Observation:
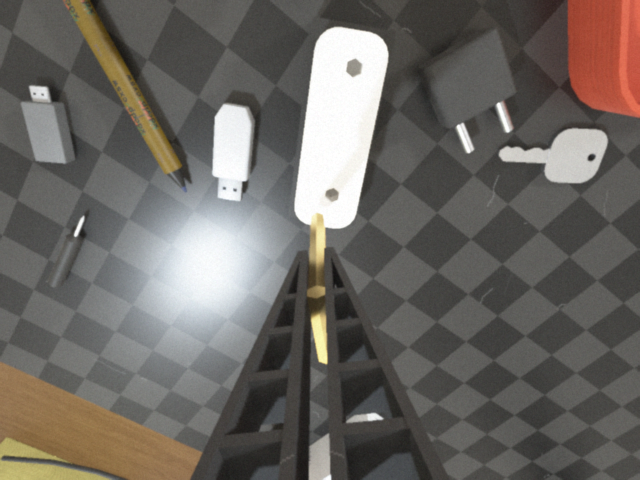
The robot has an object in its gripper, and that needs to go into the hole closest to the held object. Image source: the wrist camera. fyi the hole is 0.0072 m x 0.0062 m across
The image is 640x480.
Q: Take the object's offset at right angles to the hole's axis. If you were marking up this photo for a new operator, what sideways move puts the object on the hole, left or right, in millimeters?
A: Right, 6.3 mm
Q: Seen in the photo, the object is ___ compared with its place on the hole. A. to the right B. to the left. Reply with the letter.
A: B
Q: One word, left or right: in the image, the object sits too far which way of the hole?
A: left
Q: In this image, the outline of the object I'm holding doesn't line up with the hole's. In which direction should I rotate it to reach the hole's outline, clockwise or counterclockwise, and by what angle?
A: Clockwise, 17°.
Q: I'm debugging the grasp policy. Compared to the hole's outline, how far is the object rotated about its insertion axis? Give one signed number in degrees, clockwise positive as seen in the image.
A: -17°
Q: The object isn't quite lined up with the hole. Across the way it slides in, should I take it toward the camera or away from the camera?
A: toward
